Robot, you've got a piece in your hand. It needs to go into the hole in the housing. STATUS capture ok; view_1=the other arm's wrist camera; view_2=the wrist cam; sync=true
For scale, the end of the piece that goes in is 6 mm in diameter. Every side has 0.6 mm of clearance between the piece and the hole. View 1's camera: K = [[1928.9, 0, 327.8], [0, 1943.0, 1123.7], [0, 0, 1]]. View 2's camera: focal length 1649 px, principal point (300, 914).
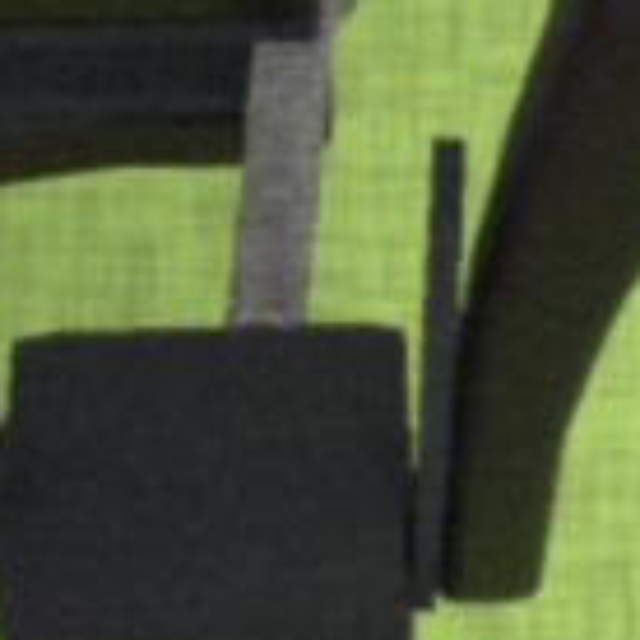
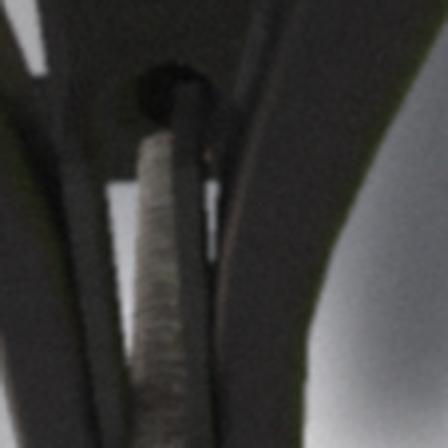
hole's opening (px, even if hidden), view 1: (260, 403)
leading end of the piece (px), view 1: (263, 344)
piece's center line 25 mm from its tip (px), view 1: (294, 54)
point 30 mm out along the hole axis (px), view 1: (272, 51)
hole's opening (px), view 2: (174, 108)
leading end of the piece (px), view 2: (174, 155)
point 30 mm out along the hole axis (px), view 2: (159, 403)
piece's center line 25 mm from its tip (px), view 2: (163, 414)
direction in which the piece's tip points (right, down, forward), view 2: [0.01, -0.96, 0.27]
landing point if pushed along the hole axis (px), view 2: (176, 109)
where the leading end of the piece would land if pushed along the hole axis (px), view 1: (261, 404)

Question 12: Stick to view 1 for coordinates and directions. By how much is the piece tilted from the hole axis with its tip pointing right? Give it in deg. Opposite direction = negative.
-4

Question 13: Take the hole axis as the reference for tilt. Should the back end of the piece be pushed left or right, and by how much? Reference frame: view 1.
Left, 4°
